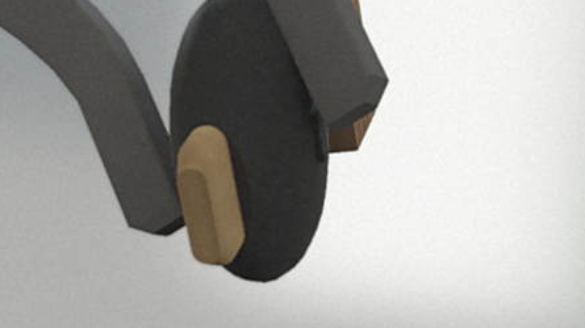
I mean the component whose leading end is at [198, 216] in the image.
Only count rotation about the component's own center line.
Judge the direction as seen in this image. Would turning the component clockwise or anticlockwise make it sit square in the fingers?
anticlockwise

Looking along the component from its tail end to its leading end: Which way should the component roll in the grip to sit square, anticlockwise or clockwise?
clockwise
